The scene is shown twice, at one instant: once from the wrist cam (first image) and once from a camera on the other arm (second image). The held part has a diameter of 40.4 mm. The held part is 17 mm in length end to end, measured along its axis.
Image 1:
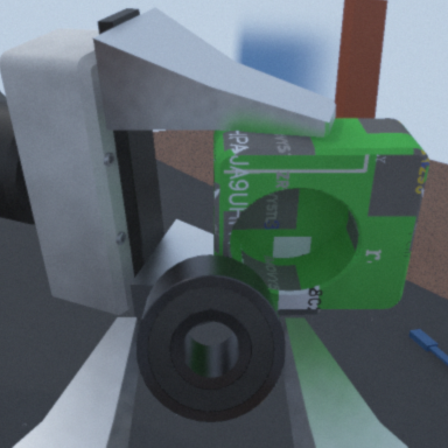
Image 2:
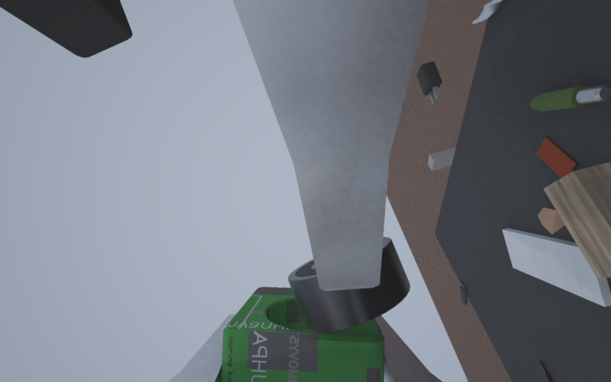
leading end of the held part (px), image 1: [210, 320]
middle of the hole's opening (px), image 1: [294, 244]
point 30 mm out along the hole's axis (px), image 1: [313, 321]
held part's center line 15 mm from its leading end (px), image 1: [210, 346]
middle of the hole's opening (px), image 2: [310, 310]
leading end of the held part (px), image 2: [355, 300]
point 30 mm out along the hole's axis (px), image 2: [311, 245]
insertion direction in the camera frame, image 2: [-0.02, 1.00, -0.07]
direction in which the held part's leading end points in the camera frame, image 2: [0.36, 0.93, -0.08]
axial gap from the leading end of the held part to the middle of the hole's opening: 1.4 cm
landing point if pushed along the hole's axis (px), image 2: [355, 339]
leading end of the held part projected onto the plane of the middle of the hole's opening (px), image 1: [209, 285]
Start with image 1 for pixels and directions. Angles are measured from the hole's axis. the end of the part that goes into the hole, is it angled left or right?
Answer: left
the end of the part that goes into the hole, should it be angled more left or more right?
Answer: right
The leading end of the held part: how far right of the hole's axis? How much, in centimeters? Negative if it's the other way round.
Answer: -2.9
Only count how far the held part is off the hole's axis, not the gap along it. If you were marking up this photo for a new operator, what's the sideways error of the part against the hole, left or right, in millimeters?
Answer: Left, 29 mm
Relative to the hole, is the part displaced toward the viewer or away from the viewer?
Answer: Away from the viewer
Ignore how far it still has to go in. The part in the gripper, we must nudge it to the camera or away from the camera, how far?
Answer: To the camera, 14 mm.
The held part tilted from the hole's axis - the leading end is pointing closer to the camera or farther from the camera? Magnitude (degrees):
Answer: farther, 22°
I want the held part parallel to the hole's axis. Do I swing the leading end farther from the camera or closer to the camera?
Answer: closer
